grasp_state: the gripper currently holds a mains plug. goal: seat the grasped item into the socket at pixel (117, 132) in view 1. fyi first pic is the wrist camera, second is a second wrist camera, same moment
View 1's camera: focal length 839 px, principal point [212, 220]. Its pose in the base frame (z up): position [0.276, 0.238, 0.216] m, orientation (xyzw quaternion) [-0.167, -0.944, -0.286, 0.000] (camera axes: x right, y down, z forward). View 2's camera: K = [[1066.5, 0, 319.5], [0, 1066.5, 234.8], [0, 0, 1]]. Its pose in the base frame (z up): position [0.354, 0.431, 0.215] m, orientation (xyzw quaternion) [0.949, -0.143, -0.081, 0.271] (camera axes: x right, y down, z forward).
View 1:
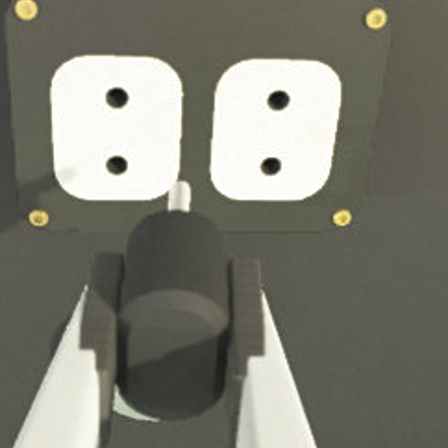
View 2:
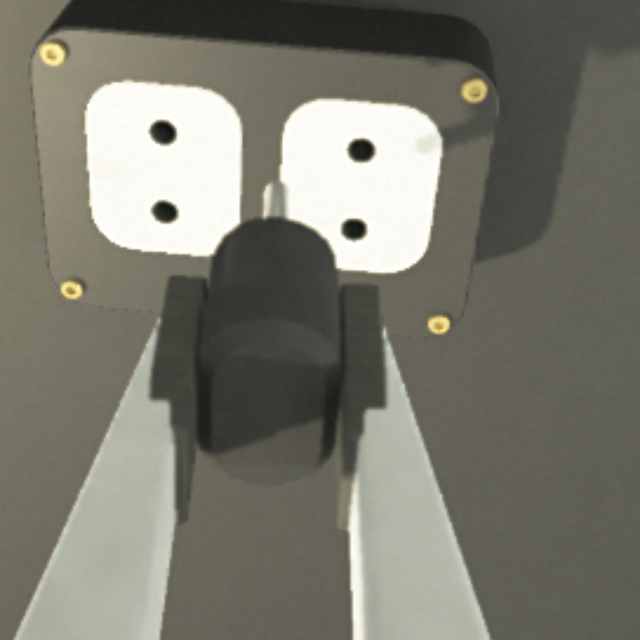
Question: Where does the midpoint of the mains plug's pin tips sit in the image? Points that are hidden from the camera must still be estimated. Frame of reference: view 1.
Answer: [178, 224]

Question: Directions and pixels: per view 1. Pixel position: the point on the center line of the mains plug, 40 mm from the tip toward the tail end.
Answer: [172, 339]

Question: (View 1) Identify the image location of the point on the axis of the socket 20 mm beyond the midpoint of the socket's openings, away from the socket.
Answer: [117, 171]

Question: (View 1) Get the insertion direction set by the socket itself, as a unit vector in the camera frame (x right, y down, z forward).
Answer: [-0.10, -0.54, 0.84]

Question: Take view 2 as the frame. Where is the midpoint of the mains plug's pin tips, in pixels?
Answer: [275, 235]

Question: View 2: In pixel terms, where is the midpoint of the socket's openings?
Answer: [357, 191]

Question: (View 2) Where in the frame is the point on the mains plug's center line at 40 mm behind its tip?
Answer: [269, 382]

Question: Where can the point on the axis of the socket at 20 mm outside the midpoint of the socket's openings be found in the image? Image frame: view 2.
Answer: [352, 243]

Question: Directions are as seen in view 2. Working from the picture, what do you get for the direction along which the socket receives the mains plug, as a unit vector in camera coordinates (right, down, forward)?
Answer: [0.08, -0.54, 0.84]

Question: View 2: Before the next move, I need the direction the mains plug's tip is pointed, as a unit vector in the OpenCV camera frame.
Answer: [-0.01, -0.54, 0.84]

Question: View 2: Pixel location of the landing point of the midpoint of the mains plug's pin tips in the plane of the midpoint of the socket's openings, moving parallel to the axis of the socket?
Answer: [292, 153]

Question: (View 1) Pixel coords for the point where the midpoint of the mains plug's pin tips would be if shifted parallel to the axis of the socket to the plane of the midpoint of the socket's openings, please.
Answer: [170, 158]

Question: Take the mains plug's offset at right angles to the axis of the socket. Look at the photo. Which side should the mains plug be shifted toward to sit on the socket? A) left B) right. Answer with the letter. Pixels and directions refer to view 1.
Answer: A

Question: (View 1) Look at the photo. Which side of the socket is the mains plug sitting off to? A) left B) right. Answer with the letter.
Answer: B

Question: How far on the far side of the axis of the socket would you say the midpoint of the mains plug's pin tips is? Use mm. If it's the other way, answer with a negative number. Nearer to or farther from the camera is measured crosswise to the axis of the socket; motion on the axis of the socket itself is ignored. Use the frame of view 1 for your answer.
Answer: +8

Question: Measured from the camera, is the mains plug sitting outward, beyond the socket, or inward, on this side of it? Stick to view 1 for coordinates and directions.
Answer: Outward

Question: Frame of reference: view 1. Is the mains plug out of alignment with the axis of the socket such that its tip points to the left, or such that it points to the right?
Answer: Right

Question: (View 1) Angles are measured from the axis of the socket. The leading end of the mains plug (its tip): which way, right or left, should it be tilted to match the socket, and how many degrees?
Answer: Left, 4.9°
